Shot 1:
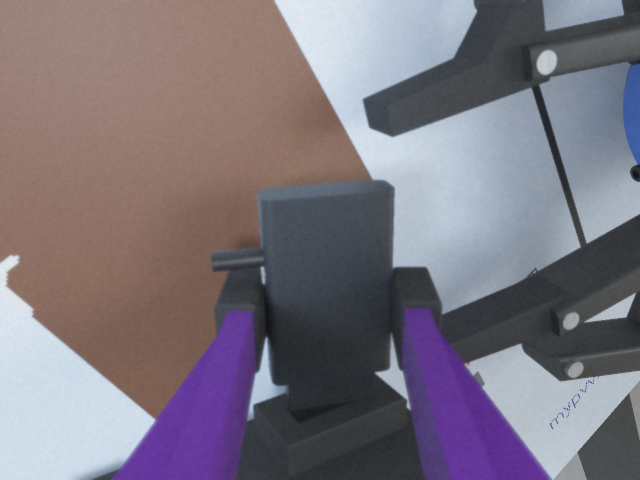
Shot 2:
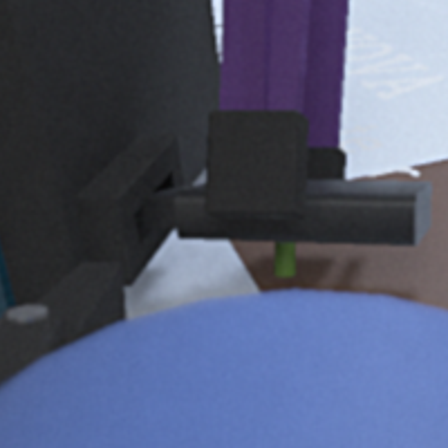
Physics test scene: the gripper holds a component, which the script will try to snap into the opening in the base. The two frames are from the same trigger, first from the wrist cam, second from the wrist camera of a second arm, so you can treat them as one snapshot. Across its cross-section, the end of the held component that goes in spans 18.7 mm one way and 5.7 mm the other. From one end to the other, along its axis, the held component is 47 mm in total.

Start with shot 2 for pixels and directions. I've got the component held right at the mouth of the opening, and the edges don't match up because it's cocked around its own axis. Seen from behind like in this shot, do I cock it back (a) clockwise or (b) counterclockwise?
b
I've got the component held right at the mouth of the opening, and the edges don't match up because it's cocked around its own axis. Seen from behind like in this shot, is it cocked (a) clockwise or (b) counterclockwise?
a
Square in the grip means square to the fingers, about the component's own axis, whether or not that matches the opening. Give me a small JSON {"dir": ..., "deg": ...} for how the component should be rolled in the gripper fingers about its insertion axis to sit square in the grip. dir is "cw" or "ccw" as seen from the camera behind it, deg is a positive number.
{"dir": "cw", "deg": 12.7}
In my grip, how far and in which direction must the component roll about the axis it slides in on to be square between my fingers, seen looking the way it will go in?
12.7° clockwise
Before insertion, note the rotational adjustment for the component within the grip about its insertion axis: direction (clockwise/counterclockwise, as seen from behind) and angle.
Clockwise, 12.7°
